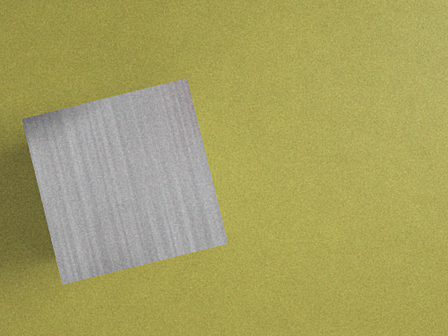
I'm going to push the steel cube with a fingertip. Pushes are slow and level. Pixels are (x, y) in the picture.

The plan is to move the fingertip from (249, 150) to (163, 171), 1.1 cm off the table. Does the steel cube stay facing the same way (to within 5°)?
Yes
